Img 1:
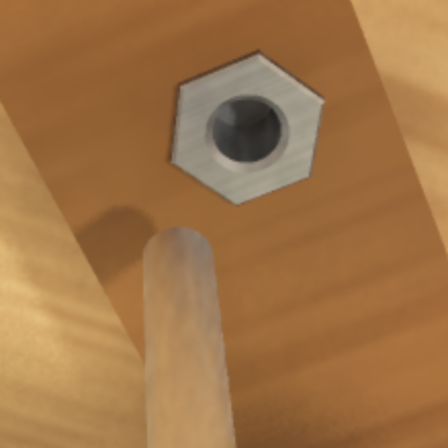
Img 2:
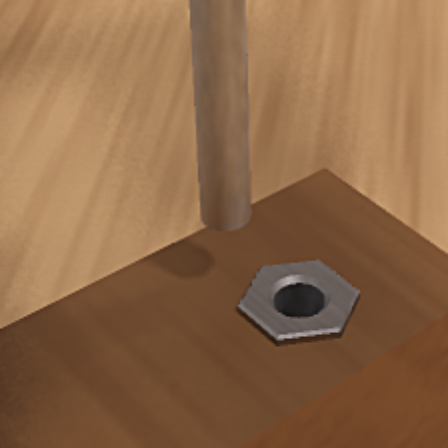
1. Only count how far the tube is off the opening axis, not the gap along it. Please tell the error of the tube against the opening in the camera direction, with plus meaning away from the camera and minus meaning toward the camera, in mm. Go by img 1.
+7.8 mm
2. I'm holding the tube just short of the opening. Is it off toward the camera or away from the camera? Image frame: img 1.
It's off away from the camera.
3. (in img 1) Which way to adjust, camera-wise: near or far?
Near.
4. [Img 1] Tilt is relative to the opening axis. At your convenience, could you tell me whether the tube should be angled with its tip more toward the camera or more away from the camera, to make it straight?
Away
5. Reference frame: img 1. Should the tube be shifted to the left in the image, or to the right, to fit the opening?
It should be shifted to the right.
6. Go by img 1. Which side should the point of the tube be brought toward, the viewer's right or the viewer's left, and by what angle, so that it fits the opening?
The viewer's right, 2°
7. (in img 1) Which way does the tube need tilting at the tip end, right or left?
Right
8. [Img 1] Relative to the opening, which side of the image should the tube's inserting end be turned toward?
Right
